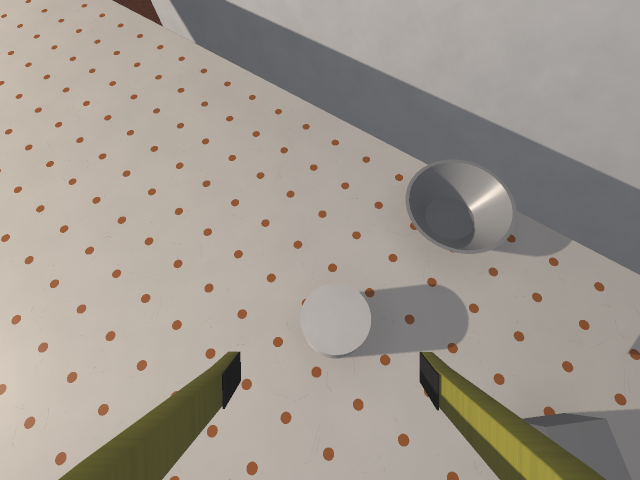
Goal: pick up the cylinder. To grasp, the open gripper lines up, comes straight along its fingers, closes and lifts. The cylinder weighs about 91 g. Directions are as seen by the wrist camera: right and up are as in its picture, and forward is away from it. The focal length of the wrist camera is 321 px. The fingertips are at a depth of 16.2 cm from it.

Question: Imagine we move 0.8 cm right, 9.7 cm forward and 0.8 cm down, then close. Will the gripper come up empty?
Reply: No
